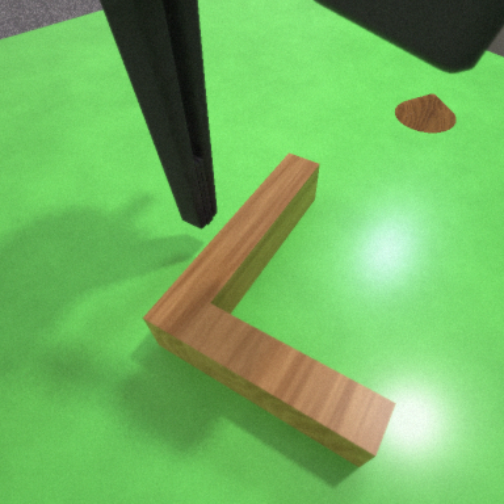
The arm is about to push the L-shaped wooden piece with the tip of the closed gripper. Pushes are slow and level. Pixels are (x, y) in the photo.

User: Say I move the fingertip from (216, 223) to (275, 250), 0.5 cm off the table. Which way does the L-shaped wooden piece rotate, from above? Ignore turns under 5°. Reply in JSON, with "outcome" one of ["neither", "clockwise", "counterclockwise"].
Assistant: {"outcome": "clockwise"}
